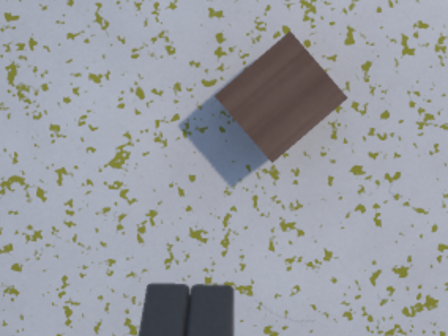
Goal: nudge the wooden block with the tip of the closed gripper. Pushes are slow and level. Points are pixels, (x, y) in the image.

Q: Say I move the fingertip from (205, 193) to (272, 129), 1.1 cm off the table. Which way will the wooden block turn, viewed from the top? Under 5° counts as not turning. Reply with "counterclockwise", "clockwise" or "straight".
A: counterclockwise
